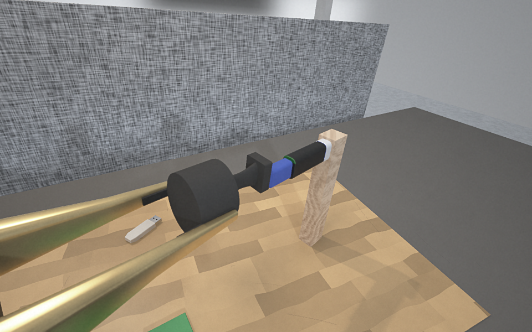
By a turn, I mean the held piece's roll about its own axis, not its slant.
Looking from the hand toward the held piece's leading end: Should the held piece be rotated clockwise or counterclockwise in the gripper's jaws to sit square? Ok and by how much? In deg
0°
